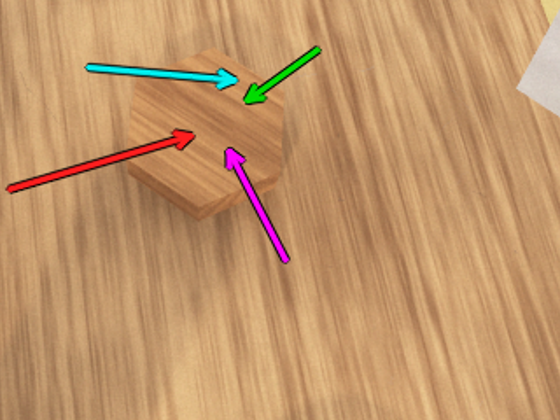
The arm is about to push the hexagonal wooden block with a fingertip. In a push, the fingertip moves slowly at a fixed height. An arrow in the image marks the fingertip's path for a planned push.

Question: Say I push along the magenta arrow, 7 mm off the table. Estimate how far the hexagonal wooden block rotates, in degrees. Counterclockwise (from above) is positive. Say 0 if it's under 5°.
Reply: 20
